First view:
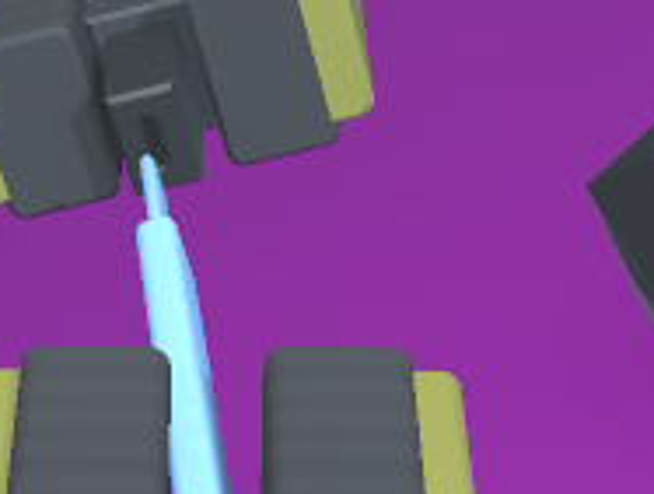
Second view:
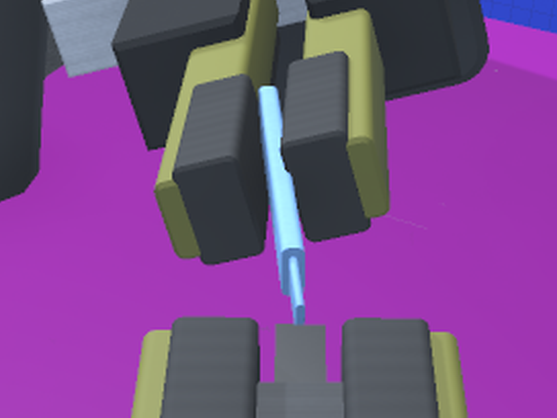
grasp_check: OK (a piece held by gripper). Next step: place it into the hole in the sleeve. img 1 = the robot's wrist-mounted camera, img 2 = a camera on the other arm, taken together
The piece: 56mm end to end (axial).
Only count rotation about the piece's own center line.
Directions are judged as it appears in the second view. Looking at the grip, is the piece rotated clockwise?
yes
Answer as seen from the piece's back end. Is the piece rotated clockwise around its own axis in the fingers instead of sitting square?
no
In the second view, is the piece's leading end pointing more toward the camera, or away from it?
toward
